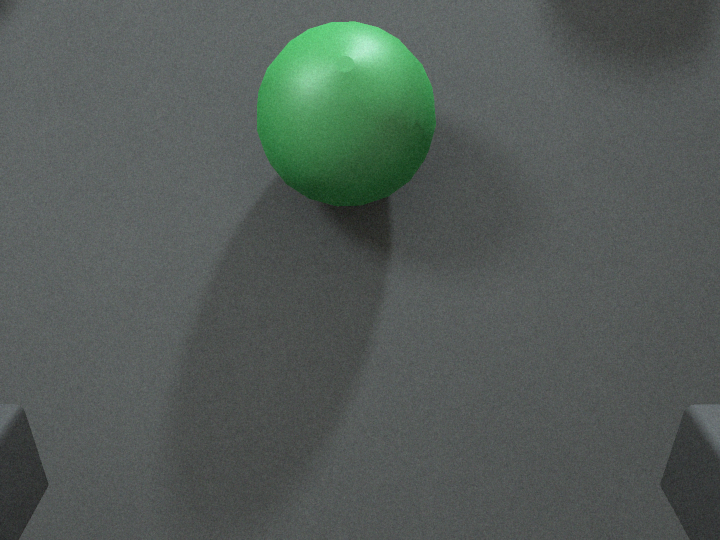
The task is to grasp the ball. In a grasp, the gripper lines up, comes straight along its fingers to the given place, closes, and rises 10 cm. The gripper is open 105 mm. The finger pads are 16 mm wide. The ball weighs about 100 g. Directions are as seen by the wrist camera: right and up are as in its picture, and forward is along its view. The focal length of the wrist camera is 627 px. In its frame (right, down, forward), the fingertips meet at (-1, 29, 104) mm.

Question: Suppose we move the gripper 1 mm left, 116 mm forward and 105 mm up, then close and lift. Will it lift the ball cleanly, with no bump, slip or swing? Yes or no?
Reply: No

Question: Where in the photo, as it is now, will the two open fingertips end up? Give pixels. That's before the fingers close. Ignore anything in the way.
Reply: (204, 55) and (503, 56)
